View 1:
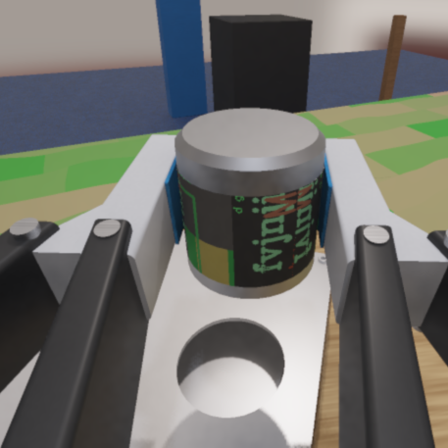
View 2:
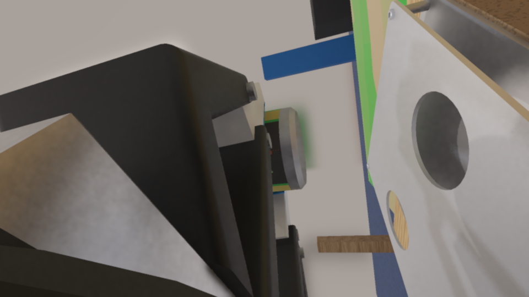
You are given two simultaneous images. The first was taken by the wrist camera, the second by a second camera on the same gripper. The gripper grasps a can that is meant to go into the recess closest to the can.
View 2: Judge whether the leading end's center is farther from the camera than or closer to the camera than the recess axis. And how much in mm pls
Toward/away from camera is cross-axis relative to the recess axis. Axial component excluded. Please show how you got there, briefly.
View 2: leading end at [301, 147], recess at [433, 140]
View 1: leading end at [251, 256], recess at [231, 361]
Let g be the gap along the axis, d the offset away from view 2's camera, and s the offset downward in view 2
s ≈ -4.4 mm
In view 2 it looks 45.6 mm out along the axis: 0.91 g + 0.42 d + 0.01 s = 45.6
In view 1 it looks 7.4 mm across the axis (right is positive): -0.5 d - 0.87 s = 7.4
Solving: g = 53.5 mm, d = -7.1 mm
So: Closer, 7.1 mm

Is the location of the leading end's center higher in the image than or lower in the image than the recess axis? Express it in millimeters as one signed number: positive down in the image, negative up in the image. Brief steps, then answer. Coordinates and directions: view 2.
Leading end at [301, 147], recess at [433, 140]
Gap along the axis ≈ 53.6 mm
Pushed straight in, it lands at [442, 128]
Its miss has a component of 11.0 px up in the image
Scale that way ≈ 2.51 px/mm
Offset = 11.0 / 2.51 = 4.4 mm
So: -4.4
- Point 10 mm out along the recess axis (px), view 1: [230, 343]
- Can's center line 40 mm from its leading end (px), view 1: [250, 129]
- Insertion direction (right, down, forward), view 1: [-0.02, 0.87, 0.49]
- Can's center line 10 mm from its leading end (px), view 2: [279, 150]
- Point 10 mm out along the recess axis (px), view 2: [406, 144]
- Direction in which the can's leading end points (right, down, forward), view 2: [0.96, -0.13, -0.25]
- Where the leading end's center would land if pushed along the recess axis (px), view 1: [252, 369]
